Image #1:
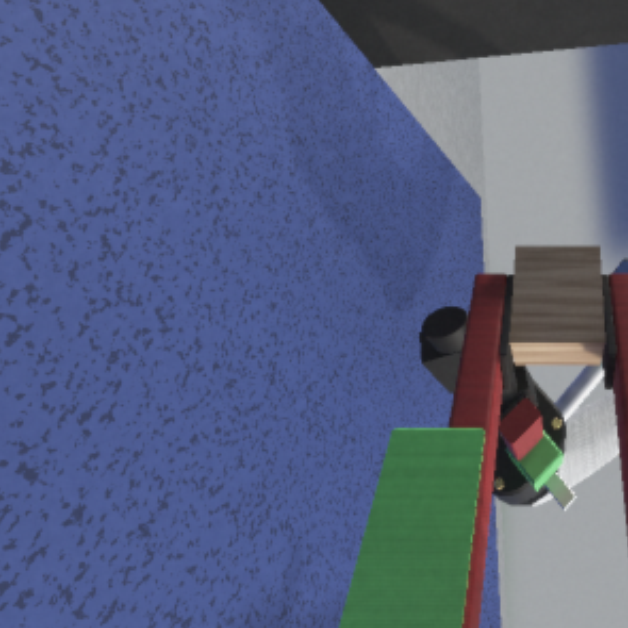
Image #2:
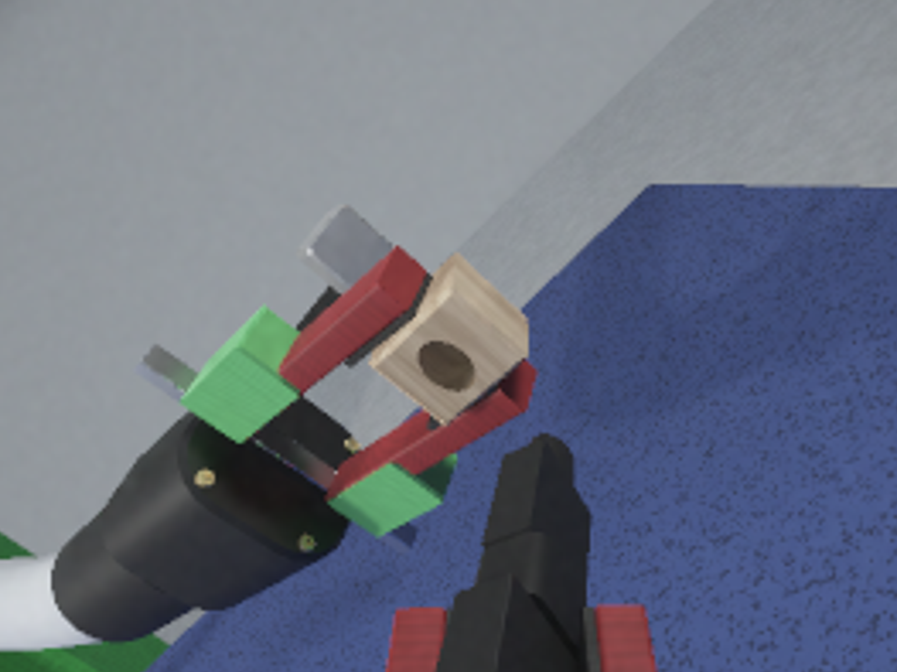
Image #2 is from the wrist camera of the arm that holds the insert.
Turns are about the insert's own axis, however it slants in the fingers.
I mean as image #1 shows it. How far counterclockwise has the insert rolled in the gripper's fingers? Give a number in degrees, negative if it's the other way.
-29
